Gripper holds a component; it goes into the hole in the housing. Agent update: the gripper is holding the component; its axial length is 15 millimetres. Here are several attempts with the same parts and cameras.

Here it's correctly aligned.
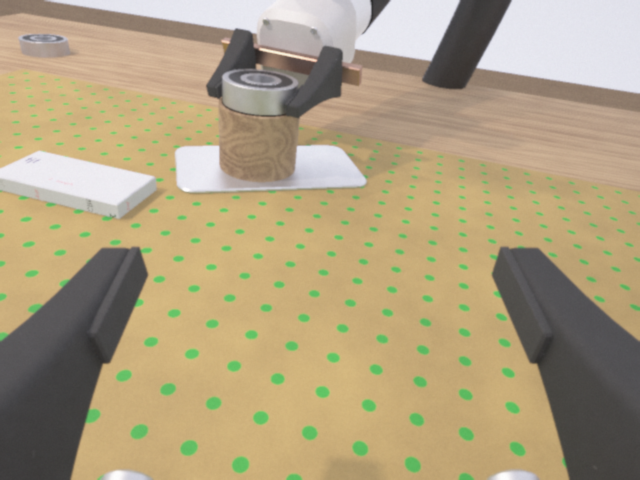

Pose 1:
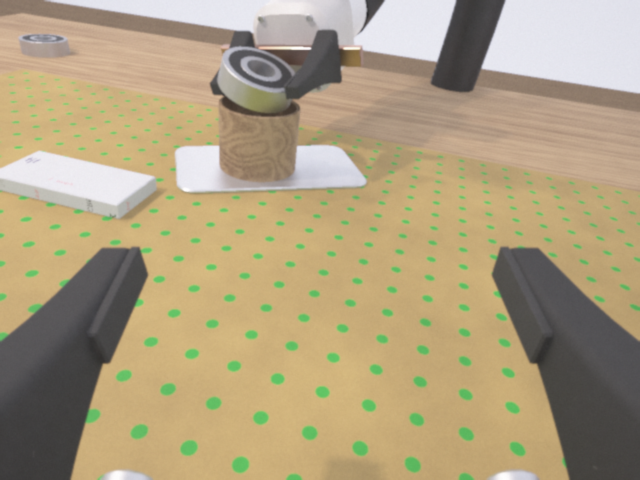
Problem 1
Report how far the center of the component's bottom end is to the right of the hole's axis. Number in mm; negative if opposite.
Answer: -3.4
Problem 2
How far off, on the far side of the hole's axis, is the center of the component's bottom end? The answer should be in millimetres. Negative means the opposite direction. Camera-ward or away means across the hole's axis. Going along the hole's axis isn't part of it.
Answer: -0.4
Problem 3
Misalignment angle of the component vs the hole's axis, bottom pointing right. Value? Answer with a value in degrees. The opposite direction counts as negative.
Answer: -13
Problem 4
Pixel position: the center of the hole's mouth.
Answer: [260, 104]
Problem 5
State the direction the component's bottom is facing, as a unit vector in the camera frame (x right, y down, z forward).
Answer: [-0.36, 0.63, 0.69]
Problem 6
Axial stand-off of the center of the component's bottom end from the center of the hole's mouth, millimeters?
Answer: 8.8 mm

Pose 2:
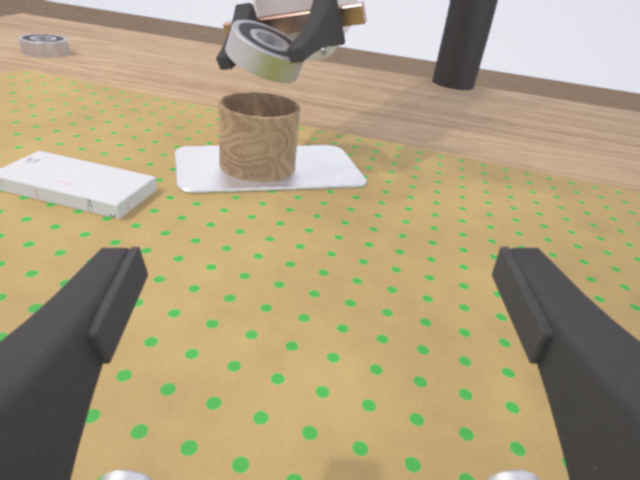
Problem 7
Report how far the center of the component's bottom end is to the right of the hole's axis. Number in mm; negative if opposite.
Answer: 0.5
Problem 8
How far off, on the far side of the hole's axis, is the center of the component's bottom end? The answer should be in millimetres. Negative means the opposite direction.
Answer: 6.2
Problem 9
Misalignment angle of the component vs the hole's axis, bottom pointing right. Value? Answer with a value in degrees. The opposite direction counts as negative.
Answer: -17
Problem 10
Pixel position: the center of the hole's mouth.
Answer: [260, 104]
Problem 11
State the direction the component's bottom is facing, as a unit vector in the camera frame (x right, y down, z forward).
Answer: [-0.40, 0.69, 0.60]
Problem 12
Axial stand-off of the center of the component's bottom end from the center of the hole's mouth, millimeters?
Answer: 23.6 mm

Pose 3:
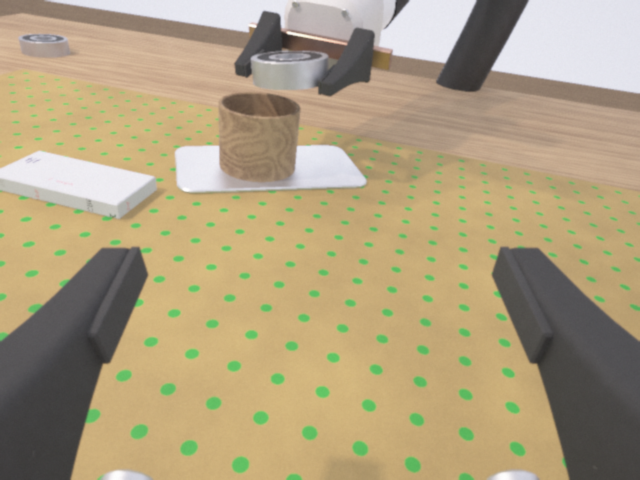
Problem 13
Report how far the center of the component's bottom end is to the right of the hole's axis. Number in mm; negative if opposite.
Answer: 18.2
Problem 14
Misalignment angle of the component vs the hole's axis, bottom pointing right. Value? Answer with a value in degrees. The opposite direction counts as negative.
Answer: 7
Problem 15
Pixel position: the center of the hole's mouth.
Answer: [260, 104]
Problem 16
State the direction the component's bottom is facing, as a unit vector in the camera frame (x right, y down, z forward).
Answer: [0.02, 0.86, 0.51]
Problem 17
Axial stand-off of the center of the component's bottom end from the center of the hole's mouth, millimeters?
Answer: 15.7 mm

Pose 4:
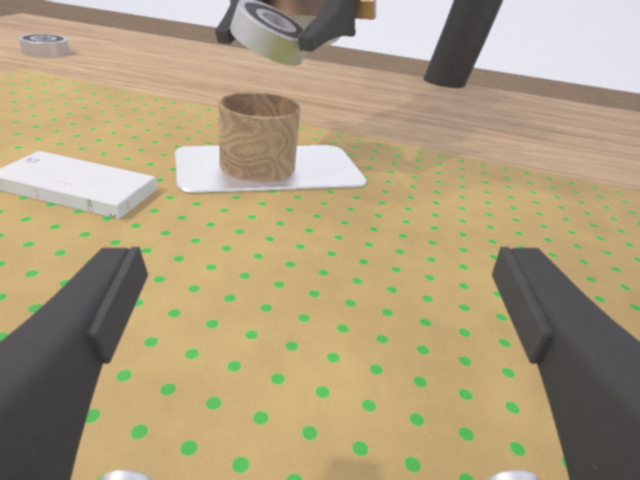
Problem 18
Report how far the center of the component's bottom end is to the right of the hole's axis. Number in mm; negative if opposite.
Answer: 2.9
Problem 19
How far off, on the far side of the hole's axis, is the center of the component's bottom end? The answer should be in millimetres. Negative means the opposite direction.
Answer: 5.9
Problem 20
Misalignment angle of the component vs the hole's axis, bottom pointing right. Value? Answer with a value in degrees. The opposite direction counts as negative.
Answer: -19
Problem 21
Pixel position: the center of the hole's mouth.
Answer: [260, 104]
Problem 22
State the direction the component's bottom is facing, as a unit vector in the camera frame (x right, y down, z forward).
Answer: [-0.44, 0.69, 0.58]
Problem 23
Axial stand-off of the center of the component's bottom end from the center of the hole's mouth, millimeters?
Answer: 34.5 mm

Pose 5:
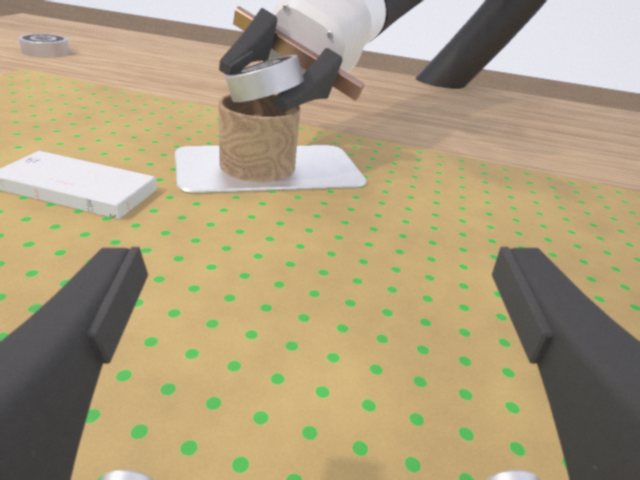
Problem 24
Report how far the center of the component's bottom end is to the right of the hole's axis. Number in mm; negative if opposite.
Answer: 4.6
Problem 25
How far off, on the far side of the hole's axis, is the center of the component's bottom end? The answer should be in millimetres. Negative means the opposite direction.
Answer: 1.8
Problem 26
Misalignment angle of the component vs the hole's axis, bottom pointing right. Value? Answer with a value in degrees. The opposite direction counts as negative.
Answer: 21
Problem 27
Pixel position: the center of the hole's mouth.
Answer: [260, 104]
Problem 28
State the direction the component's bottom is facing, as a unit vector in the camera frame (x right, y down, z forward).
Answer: [0.26, 0.85, 0.46]
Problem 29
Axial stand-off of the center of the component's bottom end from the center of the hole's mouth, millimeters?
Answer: 8.7 mm

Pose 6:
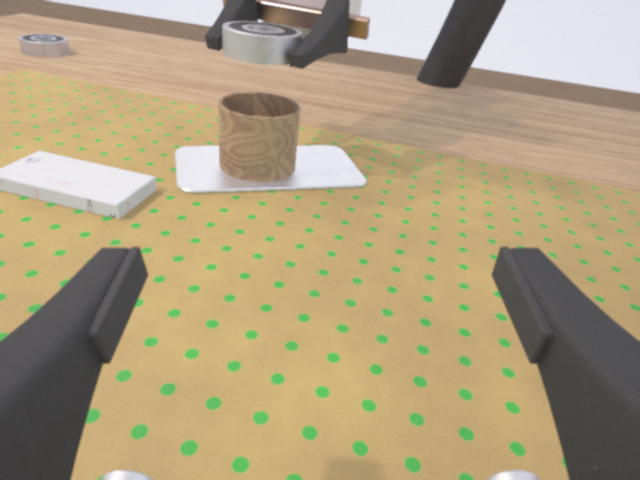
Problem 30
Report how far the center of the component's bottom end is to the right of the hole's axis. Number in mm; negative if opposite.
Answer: 0.1
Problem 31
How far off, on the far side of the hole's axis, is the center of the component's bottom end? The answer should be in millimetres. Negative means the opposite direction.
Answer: 0.0
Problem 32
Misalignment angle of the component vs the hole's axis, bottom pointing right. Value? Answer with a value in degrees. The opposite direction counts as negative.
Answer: 0
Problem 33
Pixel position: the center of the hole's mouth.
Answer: [260, 104]
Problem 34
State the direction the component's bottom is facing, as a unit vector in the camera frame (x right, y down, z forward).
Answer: [-0.11, 0.83, 0.55]
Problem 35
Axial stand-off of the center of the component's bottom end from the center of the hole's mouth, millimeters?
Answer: 29.1 mm

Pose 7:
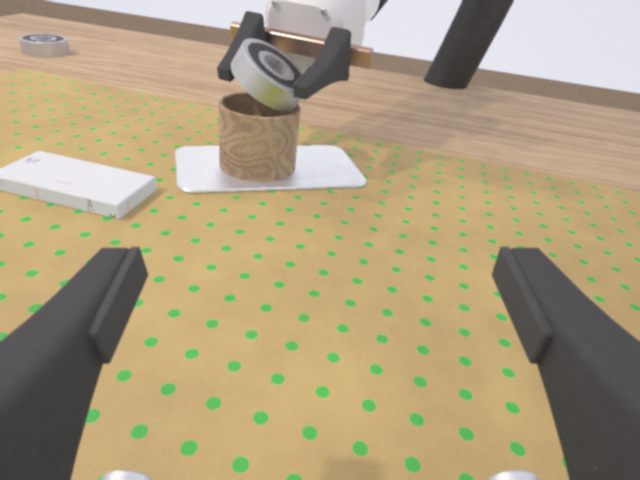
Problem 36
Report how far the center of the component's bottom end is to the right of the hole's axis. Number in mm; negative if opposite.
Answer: 2.2
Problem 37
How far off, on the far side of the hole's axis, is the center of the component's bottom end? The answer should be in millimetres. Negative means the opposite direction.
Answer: 1.6
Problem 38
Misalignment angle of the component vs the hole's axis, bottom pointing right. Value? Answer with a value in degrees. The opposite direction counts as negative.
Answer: -28
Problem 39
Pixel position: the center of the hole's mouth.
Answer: [260, 104]
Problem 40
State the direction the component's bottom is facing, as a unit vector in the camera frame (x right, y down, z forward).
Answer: [-0.58, 0.58, 0.57]
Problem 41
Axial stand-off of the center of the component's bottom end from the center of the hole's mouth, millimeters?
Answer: 12.0 mm
